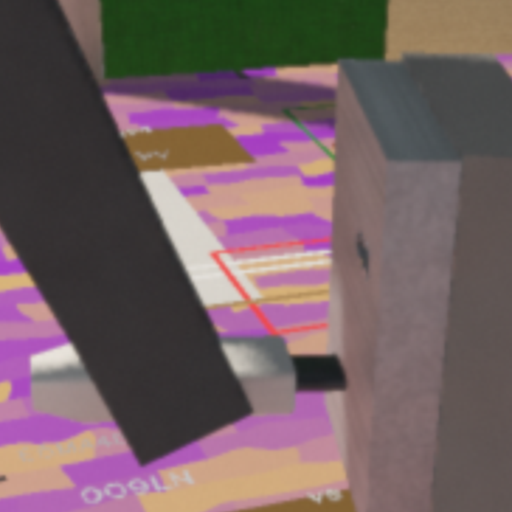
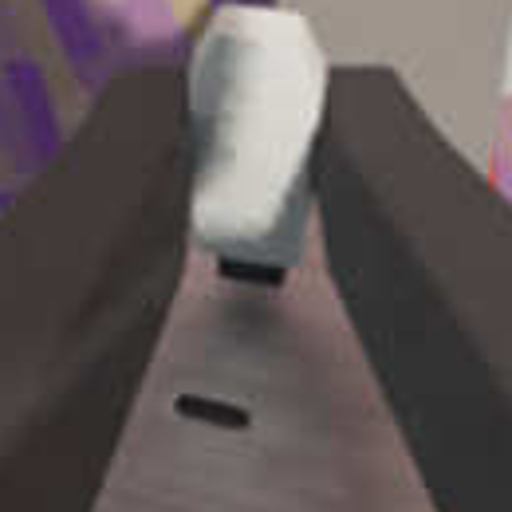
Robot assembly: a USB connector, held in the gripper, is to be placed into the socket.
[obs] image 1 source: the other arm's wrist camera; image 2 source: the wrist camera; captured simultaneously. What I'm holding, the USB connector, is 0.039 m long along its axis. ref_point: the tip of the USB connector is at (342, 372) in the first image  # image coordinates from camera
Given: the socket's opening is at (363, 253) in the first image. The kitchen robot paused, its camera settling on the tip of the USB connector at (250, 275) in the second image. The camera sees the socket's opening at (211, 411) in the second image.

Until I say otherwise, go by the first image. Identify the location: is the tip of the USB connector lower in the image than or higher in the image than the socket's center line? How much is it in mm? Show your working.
Tip at (342, 372), socket at (363, 253)
Gap along the axis ≈ 2.0 mm
Pushed straight in, it lands at (357, 371)
Its miss has a component of 117.6 px toward the bottom of the picture
Scale that way ≈ 7.84 px/mm
Offset = 117.6 / 7.84 = 15.0 mm
Answer: 15.0 mm lower
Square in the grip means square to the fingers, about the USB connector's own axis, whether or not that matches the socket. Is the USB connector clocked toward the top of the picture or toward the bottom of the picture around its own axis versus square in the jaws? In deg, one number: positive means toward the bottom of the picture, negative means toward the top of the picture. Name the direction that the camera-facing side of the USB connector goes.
11
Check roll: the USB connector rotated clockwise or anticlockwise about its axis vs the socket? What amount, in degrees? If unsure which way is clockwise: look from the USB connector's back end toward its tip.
5 deg anticlockwise
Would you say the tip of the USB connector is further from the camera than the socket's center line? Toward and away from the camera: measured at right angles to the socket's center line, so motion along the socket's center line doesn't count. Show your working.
The first image: tip at (342, 372), socket at (363, 253)
The second image: tip at (250, 275), socket at (211, 411)
Let g be the gap along the axis, d the offset away from the first image's camera, and s the offset downward in the first image
s ≈ 15.0 mm
In the first image it looks 3.2 mm out along the axis: 0.98 g + 0.17 d - 0.01 s = 3.2
In the second image it looks 4.7 mm across the axis (right is positive): 0.98 d - 0.18 s = 4.7
Solving: g = 2.1 mm, d = 7.6 mm
Answer: yes
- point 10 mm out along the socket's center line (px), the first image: (283, 255)
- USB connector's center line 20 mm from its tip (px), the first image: (187, 377)
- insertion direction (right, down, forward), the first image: [0.97, -0.06, 0.25]
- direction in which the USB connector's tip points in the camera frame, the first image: [0.97, -0.06, 0.25]
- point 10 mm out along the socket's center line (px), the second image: (211, 361)
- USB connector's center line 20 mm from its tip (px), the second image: (254, 161)
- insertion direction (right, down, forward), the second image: [-0.01, 0.72, 0.70]
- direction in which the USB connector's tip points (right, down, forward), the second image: [-0.01, 0.72, 0.70]
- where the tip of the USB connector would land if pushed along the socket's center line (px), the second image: (250, 286)
